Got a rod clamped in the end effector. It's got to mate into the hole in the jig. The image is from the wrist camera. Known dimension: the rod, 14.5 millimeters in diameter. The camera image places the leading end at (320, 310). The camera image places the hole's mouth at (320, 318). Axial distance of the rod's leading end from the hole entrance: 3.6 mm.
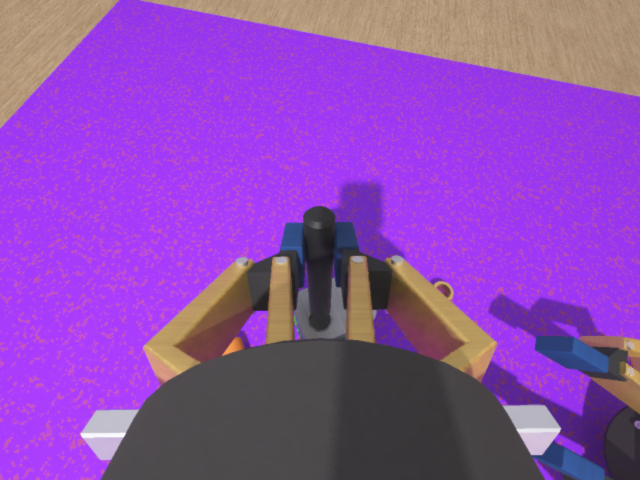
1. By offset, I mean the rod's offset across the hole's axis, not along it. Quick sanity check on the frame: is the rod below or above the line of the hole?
Above
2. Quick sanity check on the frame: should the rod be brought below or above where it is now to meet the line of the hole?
Below
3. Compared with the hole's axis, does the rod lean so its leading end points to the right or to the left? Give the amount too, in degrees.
Right, 3.9°
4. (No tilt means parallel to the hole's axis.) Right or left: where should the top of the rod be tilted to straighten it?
right
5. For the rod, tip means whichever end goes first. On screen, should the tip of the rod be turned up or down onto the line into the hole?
up
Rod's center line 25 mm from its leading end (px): (319, 292)
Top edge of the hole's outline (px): (320, 307)
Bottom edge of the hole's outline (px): (320, 330)
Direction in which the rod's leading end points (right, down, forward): [0.00, 0.65, 0.76]
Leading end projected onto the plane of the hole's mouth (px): (319, 311)
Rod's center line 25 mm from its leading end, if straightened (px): (322, 303)
